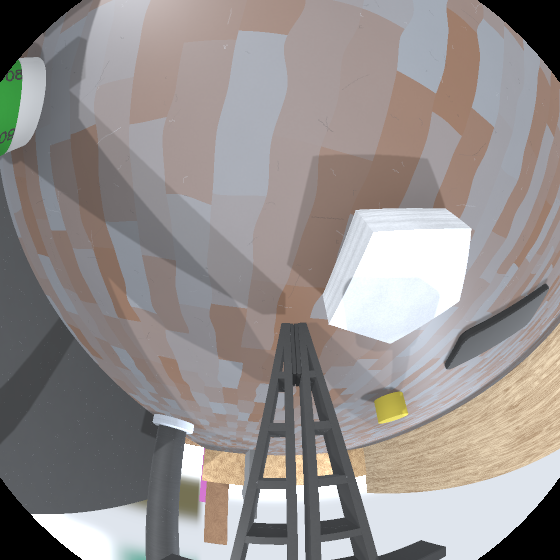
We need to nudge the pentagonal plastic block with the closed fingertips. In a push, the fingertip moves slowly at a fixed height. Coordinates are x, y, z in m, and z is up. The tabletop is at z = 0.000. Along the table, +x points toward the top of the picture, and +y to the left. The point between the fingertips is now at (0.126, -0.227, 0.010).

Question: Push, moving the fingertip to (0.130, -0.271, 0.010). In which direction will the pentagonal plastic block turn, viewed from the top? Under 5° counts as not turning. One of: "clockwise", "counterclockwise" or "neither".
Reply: counterclockwise
